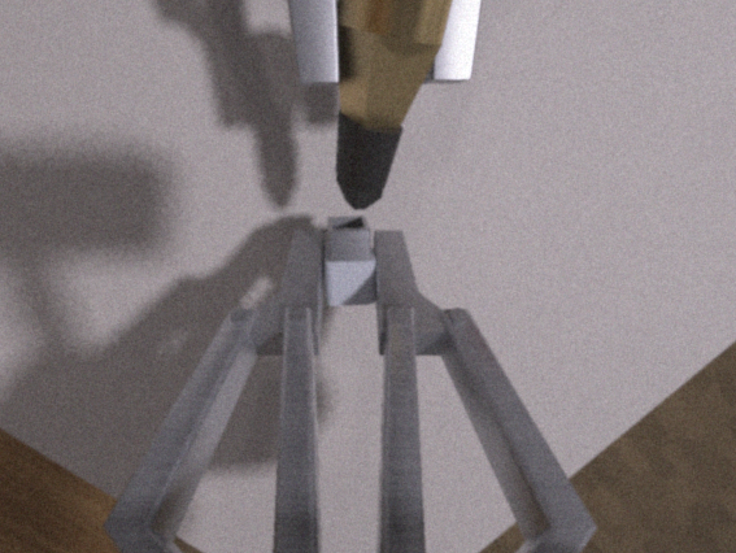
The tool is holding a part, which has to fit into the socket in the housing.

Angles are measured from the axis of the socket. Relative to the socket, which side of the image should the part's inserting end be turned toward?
Right
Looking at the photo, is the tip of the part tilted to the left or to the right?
To the left.
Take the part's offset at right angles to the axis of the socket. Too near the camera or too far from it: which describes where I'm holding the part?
Too near the camera.
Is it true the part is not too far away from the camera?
Yes
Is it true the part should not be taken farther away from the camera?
No
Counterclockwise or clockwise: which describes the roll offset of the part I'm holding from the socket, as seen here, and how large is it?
Counterclockwise, 24°.
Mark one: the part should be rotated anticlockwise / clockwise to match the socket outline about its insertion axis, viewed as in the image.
clockwise
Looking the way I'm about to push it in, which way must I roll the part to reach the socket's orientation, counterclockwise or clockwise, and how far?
Clockwise, 24°.
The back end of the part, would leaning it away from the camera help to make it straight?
Yes
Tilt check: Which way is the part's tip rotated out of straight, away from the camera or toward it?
The tip is rotated 14° away from the camera.
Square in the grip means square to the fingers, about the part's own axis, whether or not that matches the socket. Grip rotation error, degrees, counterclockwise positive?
+23°
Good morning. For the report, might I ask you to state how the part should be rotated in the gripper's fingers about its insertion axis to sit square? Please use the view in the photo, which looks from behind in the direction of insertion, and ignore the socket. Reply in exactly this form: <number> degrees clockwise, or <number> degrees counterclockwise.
23 degrees clockwise
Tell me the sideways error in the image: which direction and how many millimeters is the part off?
Right, 2.4 mm
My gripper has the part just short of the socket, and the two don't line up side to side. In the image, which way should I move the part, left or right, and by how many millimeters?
Left, 2.4 mm
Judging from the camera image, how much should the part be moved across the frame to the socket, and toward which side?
2.4 mm toward the left
